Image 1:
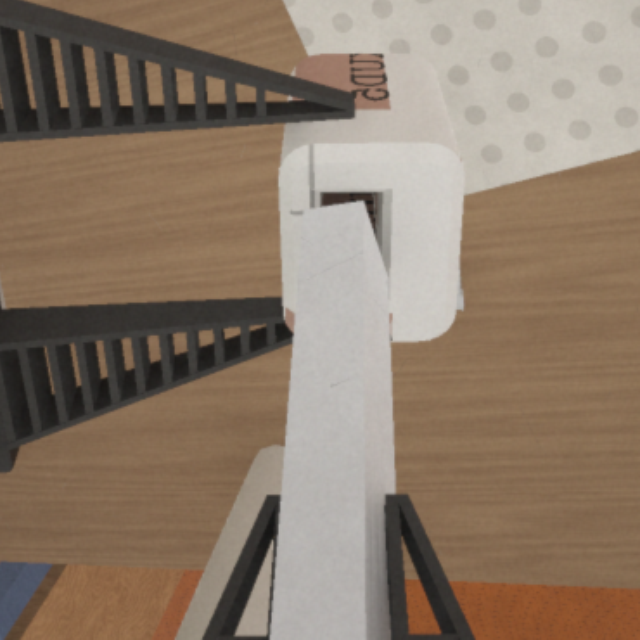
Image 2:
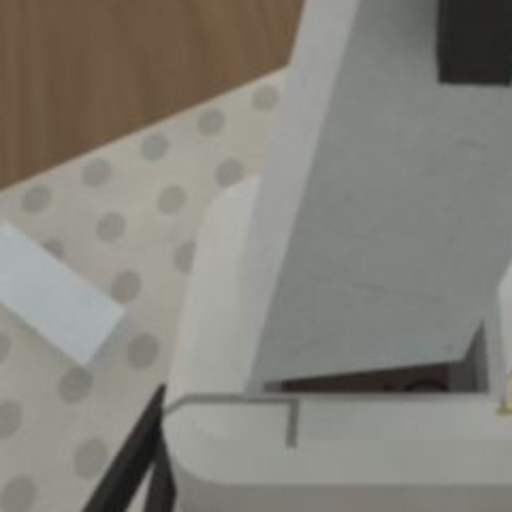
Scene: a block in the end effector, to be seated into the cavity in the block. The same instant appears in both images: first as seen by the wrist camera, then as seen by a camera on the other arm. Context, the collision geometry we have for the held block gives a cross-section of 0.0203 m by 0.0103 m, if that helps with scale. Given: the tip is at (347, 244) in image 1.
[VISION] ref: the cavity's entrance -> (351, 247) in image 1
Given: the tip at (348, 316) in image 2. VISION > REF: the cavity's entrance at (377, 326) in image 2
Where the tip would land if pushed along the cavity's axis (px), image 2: (348, 334)
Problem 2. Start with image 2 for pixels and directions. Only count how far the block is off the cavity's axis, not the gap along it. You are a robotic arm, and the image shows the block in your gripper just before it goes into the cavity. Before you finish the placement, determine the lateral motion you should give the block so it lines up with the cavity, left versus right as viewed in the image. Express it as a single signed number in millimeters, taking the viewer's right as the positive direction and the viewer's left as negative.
+3 mm
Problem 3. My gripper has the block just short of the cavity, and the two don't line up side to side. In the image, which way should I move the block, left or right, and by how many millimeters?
Right, 3 mm
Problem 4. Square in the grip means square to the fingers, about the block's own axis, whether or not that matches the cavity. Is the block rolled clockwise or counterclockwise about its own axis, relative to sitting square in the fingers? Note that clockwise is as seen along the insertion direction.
Counterclockwise
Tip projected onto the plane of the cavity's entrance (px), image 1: (347, 234)
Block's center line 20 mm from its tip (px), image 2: (397, 183)
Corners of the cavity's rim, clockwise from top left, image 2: (274, 274), (481, 274), (490, 384), (261, 384)
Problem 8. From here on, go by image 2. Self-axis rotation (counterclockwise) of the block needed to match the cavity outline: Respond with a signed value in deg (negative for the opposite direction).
-13
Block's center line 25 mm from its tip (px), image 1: (344, 379)
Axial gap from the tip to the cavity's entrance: 0.3 cm
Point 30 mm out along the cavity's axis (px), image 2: (373, 105)
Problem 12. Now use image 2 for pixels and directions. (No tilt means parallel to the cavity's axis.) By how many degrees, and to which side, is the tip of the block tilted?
13° to the left
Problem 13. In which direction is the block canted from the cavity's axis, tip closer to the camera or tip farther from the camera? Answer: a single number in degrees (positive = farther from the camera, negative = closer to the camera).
+3
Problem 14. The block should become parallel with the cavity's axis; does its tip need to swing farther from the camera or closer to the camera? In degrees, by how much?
3° closer
